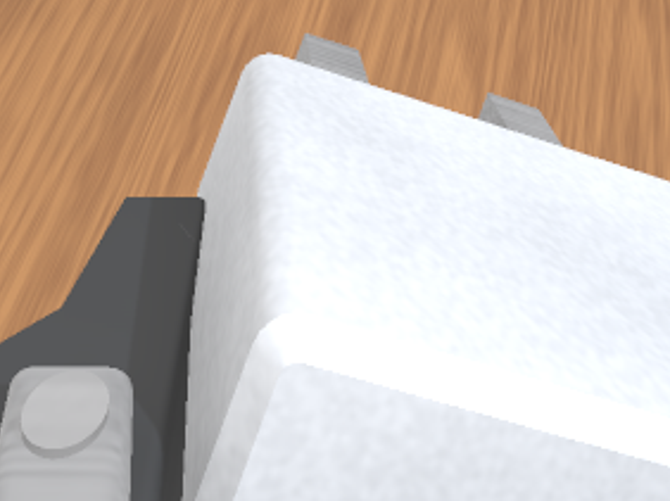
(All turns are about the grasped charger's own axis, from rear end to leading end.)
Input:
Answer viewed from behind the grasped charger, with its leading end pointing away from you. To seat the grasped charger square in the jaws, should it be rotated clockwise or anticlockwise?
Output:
anticlockwise

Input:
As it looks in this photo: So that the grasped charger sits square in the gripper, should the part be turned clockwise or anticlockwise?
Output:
anticlockwise

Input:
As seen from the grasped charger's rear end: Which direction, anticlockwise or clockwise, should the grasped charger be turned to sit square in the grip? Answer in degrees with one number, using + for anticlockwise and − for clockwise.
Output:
+19

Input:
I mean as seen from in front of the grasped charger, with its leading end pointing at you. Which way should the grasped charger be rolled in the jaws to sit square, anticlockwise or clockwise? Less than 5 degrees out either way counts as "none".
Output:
clockwise
